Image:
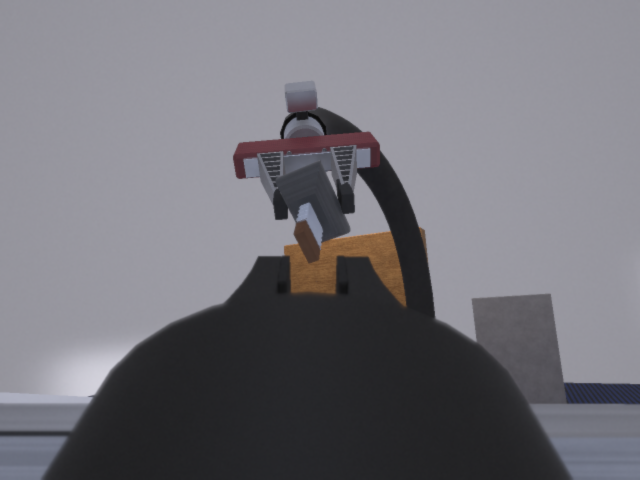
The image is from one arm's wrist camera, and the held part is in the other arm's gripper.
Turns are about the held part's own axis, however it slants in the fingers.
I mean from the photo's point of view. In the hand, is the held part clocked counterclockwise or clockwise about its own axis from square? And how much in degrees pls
counterclockwise, 20°
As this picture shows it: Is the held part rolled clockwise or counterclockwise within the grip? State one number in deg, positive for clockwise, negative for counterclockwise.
-20
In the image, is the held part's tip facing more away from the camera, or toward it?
toward
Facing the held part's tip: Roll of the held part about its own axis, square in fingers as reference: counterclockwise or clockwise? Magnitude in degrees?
counterclockwise, 20°
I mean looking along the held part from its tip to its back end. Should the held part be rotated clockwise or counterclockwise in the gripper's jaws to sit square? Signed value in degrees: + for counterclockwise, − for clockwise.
-20
